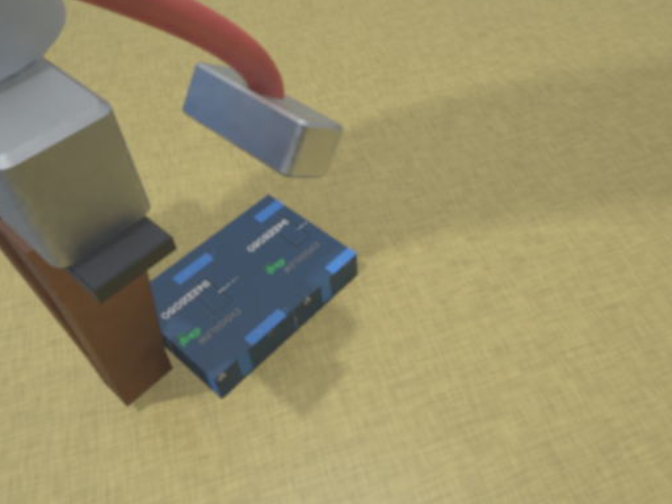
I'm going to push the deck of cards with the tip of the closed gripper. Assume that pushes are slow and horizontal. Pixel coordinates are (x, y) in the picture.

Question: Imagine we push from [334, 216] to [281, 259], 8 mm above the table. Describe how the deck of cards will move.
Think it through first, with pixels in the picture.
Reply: In the picture, it goes mostly left.
The center of mass is at [247, 286].
The push's line passes through the center of mass.
Pushing left, through the center of mass, slides it with almost no turn.
Answer: It slides along with almost no turn.
